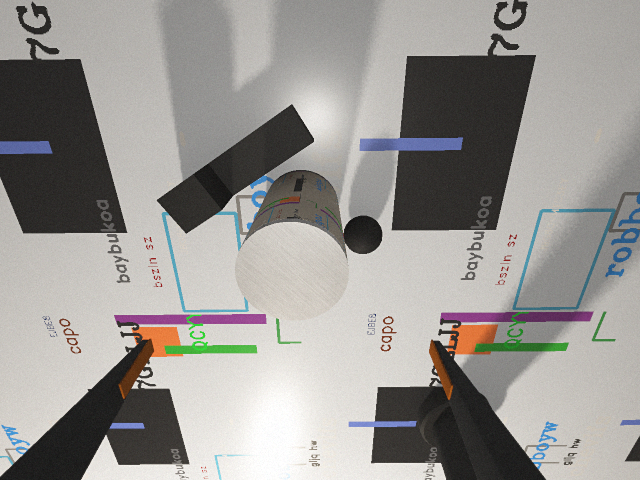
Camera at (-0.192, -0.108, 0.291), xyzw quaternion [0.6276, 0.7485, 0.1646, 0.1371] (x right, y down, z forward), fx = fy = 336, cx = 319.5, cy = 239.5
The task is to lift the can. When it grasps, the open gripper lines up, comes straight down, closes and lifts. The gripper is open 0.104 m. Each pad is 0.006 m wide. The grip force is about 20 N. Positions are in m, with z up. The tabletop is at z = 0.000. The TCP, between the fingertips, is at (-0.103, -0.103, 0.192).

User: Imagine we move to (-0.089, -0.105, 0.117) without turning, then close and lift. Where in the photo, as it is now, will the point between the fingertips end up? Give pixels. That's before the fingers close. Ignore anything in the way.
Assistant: (293, 273)

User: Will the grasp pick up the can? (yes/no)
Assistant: yes
